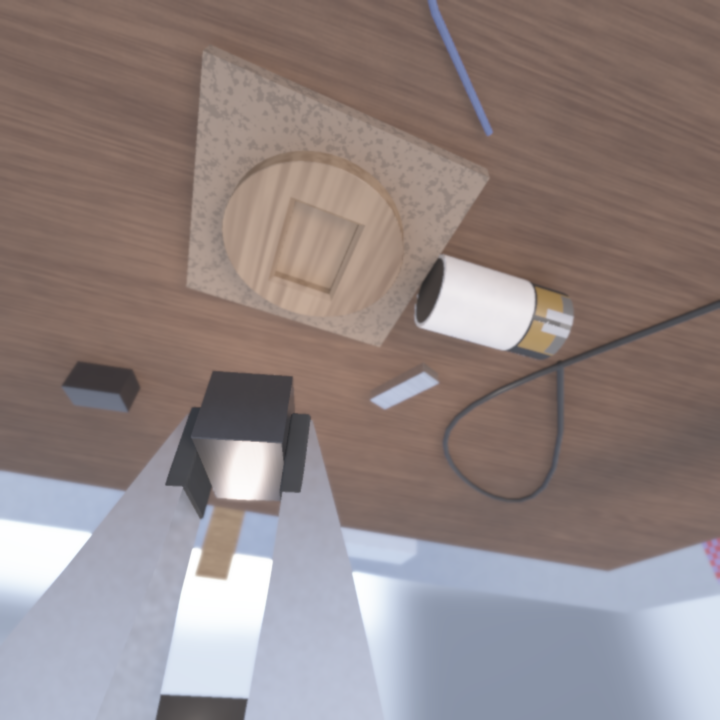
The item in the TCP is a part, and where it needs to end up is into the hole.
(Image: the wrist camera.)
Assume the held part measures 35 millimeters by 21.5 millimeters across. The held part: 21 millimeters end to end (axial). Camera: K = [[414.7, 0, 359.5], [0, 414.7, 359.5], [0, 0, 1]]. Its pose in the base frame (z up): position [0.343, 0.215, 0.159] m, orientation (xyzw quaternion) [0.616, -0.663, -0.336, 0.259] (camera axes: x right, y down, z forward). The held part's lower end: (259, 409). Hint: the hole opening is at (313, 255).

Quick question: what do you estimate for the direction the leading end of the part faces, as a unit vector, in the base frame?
[-0.02, 0.05, -1.00]
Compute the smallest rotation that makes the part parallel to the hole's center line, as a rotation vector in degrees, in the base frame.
[-3, -1, 0]
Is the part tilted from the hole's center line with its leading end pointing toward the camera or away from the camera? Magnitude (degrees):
away, 2 deg
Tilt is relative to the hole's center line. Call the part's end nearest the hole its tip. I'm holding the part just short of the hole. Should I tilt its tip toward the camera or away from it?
Toward the camera.
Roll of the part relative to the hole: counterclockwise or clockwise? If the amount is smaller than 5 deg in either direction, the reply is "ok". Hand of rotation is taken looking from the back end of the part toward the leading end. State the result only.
counterclockwise
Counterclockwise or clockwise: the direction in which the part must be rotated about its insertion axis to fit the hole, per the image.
clockwise
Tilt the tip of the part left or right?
Right
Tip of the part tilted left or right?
Left
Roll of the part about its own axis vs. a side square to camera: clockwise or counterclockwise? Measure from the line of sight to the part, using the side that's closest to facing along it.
counterclockwise
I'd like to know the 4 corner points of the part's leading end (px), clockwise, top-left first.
(212, 369), (293, 375), (296, 441), (231, 437)
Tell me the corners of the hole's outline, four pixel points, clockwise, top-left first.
(294, 203), (358, 227), (328, 297), (273, 279)
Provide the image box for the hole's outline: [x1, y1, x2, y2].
[273, 203, 358, 297]
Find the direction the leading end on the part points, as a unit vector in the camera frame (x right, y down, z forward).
[0.02, -0.75, 0.66]
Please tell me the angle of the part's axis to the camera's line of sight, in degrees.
57 deg
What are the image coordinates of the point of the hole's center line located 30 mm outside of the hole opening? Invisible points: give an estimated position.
(301, 303)
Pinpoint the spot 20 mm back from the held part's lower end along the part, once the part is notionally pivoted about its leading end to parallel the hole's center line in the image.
(242, 471)
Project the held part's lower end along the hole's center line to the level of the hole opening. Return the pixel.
(300, 254)
